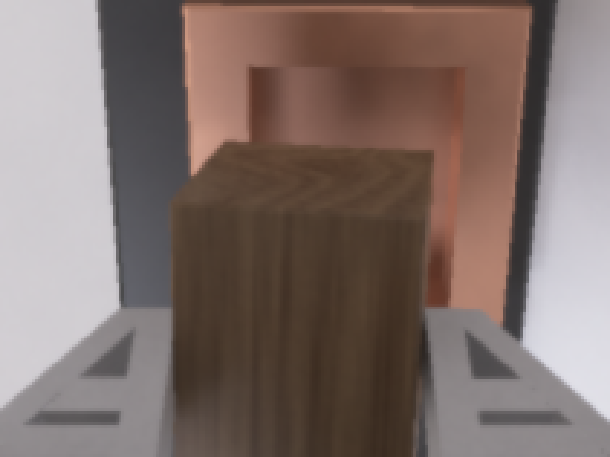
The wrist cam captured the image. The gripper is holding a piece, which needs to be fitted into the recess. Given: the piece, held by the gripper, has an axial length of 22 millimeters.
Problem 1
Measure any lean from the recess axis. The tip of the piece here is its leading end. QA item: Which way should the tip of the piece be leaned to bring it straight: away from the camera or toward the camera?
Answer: The tip should be leaned 8.4° toward the camera.

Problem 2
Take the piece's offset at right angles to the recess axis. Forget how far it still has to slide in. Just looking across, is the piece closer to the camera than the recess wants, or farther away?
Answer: farther away

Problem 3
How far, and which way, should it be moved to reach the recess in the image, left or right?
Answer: 3.7 mm right

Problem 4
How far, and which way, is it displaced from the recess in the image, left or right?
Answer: 3.7 mm left

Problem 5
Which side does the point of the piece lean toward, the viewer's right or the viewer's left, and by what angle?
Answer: The viewer's right, 7.8°
